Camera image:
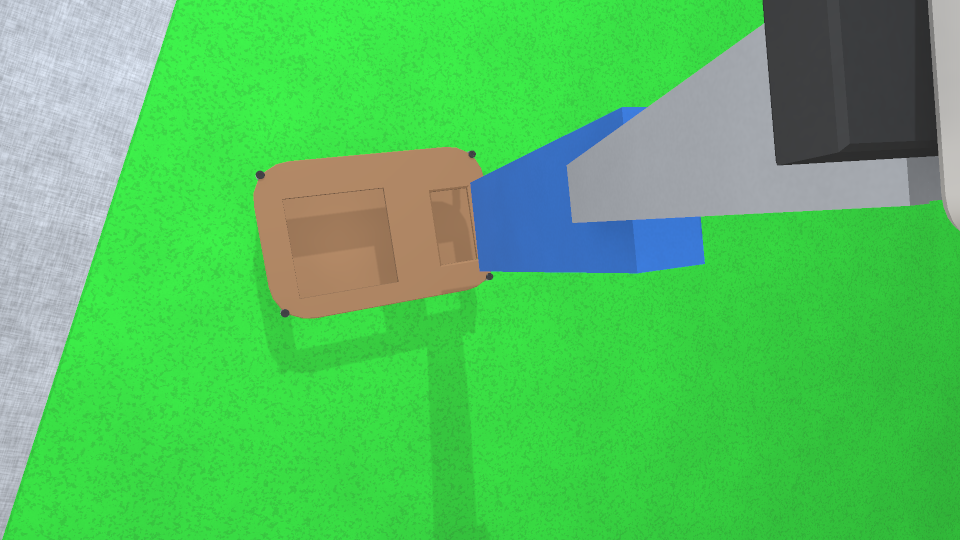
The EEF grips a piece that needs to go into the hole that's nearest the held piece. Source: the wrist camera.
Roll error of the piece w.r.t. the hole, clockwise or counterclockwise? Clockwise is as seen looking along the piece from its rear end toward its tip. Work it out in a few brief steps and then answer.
Across its tip, its midline runs from (491, 181) to (500, 268)
Matched to the hole, that would run from (489, 181) to (502, 268)
So it's rolled about 3° clockwise
=> Clockwise

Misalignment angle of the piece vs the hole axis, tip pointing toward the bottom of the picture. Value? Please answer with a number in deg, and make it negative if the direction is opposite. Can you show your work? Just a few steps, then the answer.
Tip at (496, 225)
50 mm back along its center line: (546, 214)
If it were straight, that would be at (544, 218)
The difference has a component of 4.0 px toward the top of the picture
At about 2.73 px/mm, that's 4.0 / 2.73 = 1.5 mm
Its rear end leans asin(1.5 / 50) = 2° that way, so its tip points toward the bottom of the picture
=> 2

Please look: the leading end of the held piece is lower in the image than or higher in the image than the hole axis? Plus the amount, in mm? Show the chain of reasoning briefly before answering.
Tip at (496, 225), hole at (454, 226)
Gap along the axis ≈ 55.6 mm
Pushed straight in, it lands at (461, 230)
Its miss has a component of 5.0 px toward the bottom of the picture
Scale that way ≈ 1.78 px/mm
Offset = 5.0 / 1.78 = 2.8 mm
=> Lower, 2.8 mm

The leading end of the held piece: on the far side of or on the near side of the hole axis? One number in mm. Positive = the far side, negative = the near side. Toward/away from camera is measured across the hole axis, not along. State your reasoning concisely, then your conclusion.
Tip at (496, 225), hole at (454, 226)
Gap along the axis ≈ 55.6 mm
Pushed straight in, it lands at (461, 230)
Its miss has a component of 6.1 px to the far side
Scale that way ≈ 1.71 px/mm
Offset = 6.1 / 1.71 = 3.6 mm
=> 3.6

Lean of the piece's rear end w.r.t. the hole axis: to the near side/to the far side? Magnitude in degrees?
Far side, 2 deg

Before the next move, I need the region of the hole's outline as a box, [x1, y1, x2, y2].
[430, 187, 478, 265]

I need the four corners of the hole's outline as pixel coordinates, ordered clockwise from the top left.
(430, 191), (467, 187), (478, 259), (441, 265)

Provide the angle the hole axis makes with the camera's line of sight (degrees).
16 deg

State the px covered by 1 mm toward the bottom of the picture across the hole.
1.8

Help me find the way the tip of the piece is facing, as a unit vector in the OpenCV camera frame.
[-0.34, 0.00, 0.94]

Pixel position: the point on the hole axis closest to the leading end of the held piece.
(488, 220)
